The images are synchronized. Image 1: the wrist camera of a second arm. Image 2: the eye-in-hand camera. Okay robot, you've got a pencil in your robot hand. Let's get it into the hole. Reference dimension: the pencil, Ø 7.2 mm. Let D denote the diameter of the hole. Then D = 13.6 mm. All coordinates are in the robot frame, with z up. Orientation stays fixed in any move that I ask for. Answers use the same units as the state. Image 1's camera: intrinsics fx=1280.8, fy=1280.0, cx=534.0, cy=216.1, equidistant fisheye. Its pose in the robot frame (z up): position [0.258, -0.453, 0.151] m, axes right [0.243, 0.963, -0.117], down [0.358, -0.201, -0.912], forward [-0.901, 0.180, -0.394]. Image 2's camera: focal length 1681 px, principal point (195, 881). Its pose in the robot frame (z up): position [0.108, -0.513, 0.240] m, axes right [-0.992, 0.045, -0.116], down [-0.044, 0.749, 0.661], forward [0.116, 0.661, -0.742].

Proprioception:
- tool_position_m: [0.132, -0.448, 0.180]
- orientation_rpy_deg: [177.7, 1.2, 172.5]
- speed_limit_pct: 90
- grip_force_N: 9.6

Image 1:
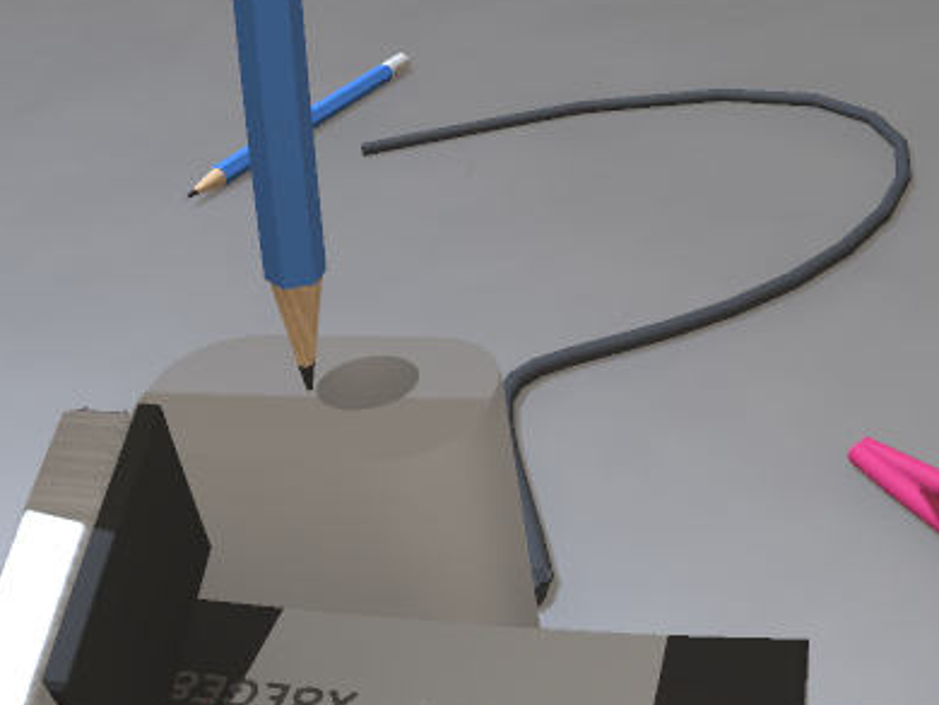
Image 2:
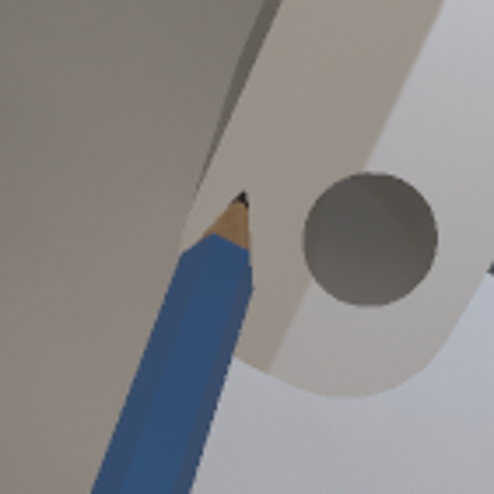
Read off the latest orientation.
[177.7, 1.2, 172.5]
